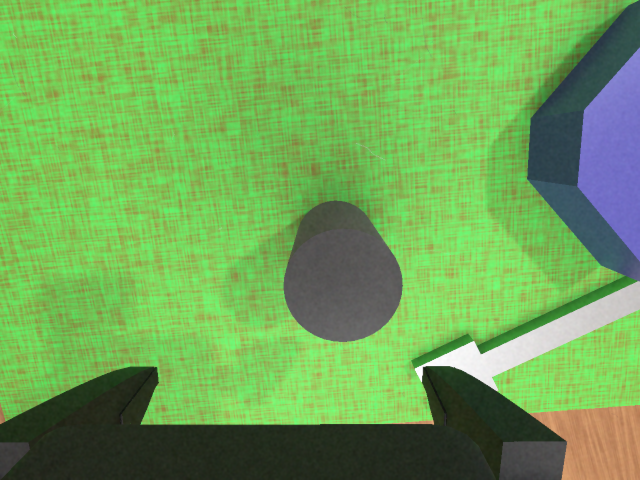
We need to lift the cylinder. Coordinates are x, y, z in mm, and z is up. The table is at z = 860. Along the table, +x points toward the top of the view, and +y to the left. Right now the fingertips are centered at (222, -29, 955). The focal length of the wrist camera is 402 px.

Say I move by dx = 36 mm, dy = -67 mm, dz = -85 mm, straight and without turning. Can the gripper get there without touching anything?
No.

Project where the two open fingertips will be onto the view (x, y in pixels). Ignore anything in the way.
(356, 214) and (520, 213)

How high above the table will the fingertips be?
9 mm
